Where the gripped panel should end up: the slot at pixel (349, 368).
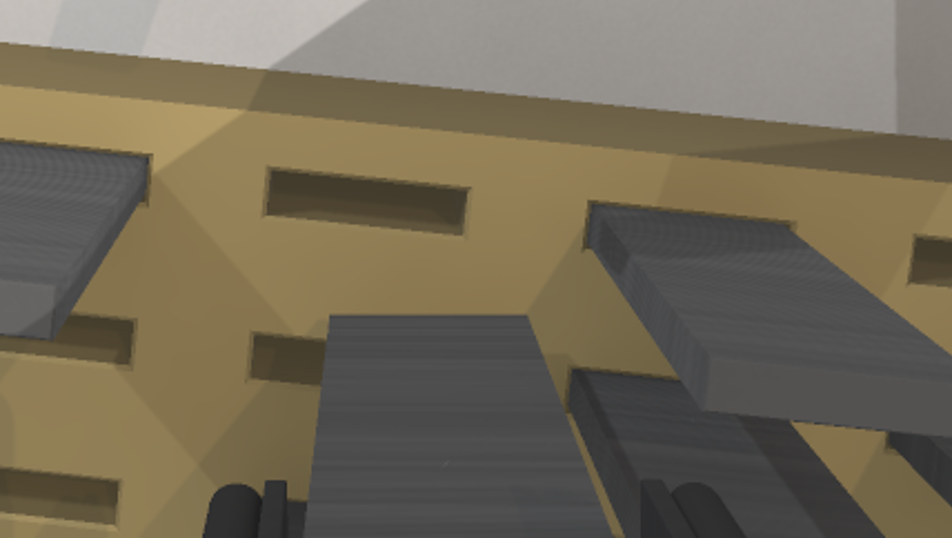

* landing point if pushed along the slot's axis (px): (425, 321)

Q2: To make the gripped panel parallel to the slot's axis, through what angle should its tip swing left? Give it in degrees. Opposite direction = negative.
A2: 1
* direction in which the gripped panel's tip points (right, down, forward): [0.06, -0.05, 1.00]
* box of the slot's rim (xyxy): [249, 335, 450, 401]
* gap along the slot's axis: 4.4 mm
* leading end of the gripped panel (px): (428, 333)

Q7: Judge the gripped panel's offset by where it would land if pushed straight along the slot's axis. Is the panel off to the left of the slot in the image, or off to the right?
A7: It's off to the right.

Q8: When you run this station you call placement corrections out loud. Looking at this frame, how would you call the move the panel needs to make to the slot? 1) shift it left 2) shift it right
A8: 1
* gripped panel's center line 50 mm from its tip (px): (452, 525)

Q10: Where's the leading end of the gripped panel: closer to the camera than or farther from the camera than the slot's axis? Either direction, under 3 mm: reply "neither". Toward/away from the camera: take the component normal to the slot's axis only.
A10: closer

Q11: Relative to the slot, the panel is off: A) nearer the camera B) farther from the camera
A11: A
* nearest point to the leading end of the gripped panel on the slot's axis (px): (349, 382)
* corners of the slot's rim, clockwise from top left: (254, 335), (450, 356), (445, 401), (249, 380)

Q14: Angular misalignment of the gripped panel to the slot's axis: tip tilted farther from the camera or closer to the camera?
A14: farther

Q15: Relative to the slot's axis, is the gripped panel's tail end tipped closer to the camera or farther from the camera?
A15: closer
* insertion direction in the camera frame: [0.04, -0.08, 1.00]

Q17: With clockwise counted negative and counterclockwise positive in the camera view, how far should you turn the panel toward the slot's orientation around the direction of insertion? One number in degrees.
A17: -7°

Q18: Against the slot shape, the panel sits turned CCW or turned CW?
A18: CCW
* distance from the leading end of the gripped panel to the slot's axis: 9.7 mm
